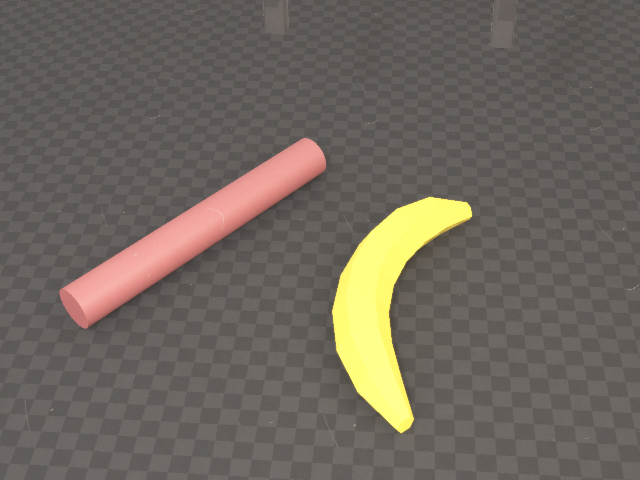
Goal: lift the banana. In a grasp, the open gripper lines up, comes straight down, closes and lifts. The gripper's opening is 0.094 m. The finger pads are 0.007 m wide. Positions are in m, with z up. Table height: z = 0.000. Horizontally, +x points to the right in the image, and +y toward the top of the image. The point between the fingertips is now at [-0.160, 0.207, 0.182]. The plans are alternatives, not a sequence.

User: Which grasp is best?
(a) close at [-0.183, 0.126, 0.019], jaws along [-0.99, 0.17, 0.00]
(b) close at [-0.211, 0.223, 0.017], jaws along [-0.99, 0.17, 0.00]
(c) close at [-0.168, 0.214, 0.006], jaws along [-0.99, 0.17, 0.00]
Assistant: (c)
